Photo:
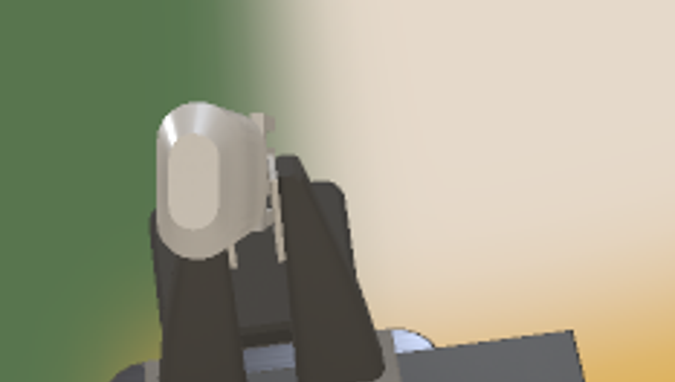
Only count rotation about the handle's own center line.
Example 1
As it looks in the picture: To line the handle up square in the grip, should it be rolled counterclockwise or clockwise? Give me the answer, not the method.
Counterclockwise
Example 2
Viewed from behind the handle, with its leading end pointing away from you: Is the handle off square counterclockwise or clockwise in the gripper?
Counterclockwise
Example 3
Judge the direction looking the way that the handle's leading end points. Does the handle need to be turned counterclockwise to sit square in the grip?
No
